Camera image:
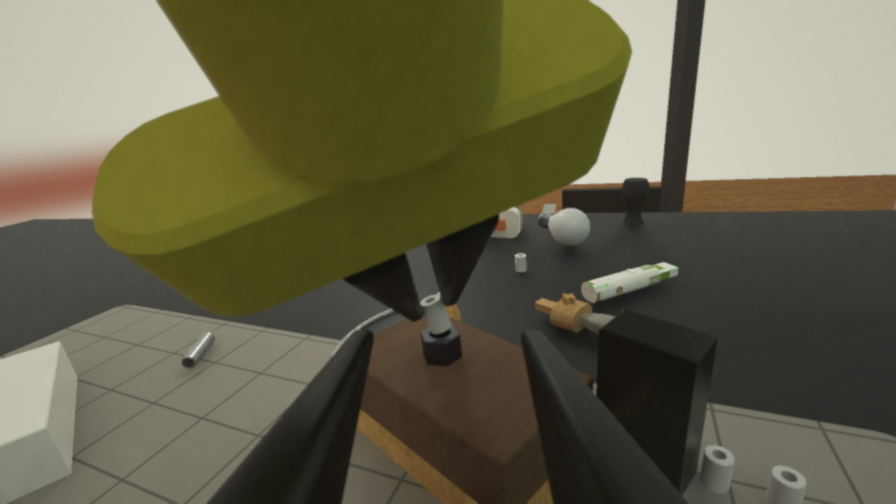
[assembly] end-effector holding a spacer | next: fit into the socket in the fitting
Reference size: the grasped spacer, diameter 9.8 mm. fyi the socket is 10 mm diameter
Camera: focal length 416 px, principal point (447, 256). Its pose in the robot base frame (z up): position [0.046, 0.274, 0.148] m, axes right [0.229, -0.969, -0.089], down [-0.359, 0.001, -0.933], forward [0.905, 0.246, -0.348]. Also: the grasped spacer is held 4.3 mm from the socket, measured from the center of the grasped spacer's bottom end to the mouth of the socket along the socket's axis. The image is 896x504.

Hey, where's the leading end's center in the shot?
(440, 327)

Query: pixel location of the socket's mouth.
(439, 332)

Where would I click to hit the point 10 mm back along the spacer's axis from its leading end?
(433, 308)

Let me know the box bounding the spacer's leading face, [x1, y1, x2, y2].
[430, 321, 451, 333]

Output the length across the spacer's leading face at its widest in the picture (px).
22 px

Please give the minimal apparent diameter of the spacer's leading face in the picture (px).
10 px

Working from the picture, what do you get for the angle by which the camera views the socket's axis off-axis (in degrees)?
59°

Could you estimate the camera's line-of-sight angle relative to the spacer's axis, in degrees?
63°

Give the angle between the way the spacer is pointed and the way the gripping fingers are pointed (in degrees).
42°

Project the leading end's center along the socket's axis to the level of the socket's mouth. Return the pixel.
(441, 335)

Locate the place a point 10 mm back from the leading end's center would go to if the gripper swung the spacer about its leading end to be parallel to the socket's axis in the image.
(438, 307)

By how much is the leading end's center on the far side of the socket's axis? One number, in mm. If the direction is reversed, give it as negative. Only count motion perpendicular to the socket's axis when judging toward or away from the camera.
-2.8

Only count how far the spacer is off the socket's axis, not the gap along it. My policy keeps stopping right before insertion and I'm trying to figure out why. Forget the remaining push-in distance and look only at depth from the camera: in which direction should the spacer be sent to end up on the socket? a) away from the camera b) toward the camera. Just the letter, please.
a

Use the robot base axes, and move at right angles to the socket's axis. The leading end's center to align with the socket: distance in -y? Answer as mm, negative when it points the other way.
-1.5

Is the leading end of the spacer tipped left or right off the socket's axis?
Right

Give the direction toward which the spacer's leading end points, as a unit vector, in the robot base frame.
[0.04, -0.24, -0.97]

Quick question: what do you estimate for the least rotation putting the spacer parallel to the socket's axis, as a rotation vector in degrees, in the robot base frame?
[14, 2, 0]

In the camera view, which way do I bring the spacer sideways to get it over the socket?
To the left

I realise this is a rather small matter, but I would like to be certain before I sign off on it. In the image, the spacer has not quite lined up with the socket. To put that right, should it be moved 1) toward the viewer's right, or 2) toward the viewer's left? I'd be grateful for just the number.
2
